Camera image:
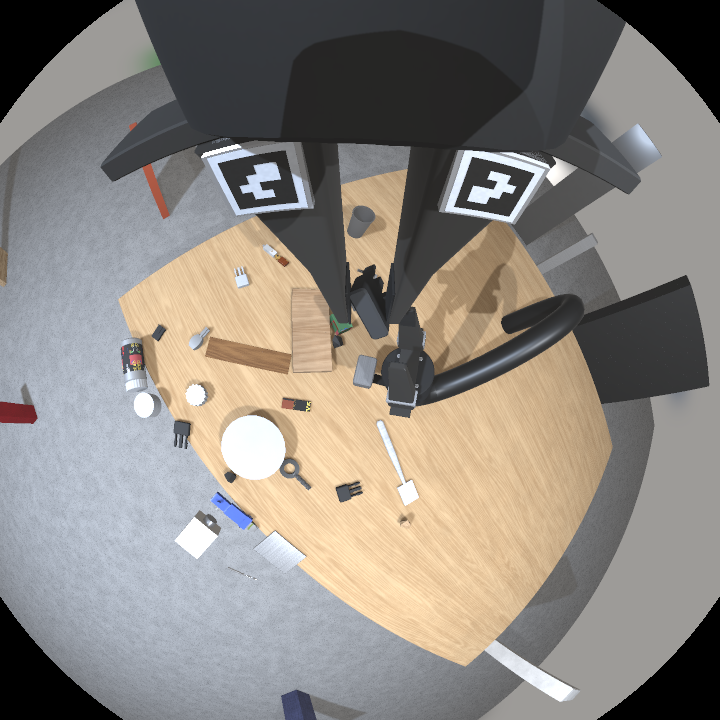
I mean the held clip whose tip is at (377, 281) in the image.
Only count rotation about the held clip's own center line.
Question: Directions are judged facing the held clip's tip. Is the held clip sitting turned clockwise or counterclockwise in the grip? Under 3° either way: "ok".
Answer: clockwise
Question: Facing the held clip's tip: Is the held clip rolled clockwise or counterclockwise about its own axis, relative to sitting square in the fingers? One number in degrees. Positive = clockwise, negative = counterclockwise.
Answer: 27
